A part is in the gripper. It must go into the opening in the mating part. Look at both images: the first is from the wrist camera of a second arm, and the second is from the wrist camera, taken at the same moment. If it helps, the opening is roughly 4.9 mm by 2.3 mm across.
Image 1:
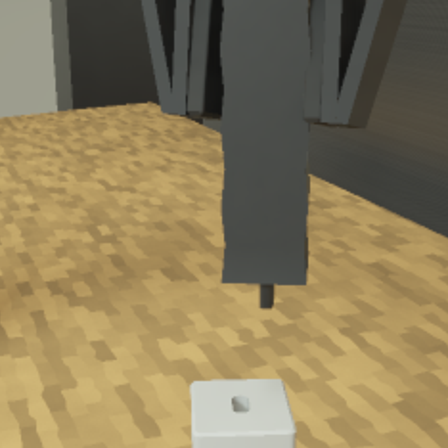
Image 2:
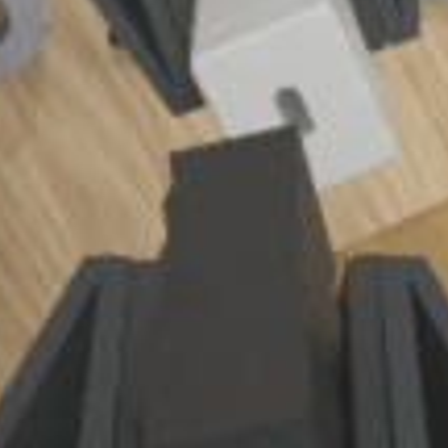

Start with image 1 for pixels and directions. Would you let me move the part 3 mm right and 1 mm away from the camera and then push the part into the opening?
Not yet. That move goes the wrong way. Roll the part 9° counterclockwise, as seen from its tail end. Move the part 3 mm left and 1 mm away from the camera. Then guide it straight in.
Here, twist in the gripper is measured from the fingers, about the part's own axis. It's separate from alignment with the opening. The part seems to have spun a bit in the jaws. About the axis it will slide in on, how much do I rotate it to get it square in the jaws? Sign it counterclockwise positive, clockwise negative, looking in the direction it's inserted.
-14°
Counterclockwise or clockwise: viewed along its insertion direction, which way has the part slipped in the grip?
It has slipped counterclockwise in the grip.
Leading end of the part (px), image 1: [266, 303]
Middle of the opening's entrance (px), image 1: [240, 404]
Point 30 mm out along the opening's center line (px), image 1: [241, 180]
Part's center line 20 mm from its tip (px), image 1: [268, 144]
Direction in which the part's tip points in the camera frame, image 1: [0.00, 0.97, 0.26]
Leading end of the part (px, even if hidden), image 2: [253, 185]
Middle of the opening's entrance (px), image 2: [294, 112]
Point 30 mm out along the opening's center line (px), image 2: [302, 276]
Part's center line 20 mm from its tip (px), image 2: [252, 307]
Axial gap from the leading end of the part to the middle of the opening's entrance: 15 mm
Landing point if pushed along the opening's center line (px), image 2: [253, 112]
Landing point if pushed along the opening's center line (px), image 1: [265, 408]
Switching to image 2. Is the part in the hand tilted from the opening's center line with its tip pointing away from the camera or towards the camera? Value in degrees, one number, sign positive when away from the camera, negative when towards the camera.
0
